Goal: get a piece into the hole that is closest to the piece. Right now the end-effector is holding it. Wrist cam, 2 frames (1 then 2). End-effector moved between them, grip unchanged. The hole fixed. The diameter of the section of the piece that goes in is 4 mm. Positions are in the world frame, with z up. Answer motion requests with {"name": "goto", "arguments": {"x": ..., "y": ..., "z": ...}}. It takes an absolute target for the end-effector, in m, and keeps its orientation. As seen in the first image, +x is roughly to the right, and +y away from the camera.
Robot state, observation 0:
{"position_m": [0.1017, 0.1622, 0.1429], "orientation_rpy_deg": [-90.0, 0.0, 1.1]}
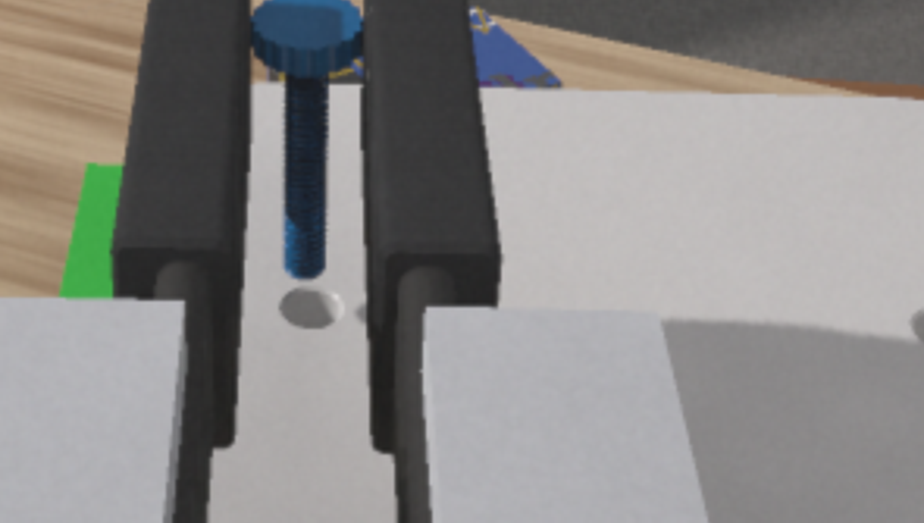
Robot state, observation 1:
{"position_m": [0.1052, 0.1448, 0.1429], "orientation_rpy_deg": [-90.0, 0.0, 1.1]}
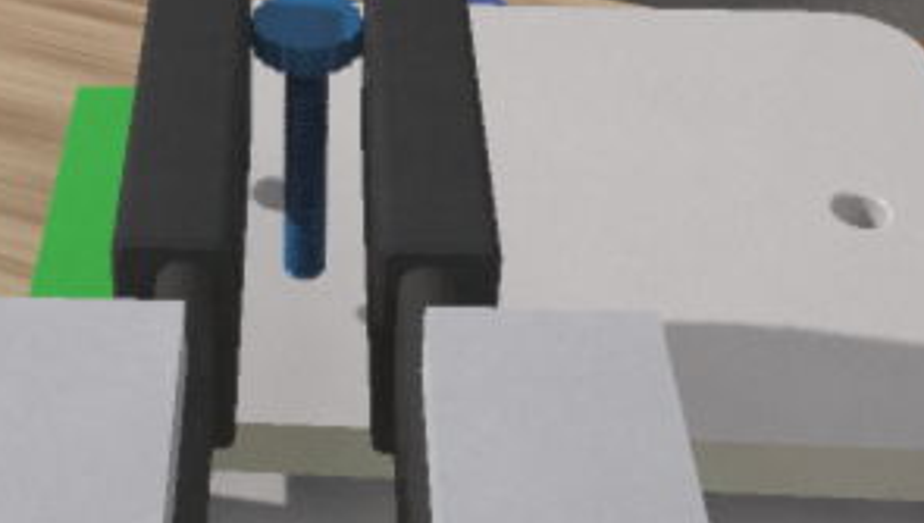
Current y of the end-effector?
0.1448
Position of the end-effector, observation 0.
[0.1017, 0.1622, 0.1429]
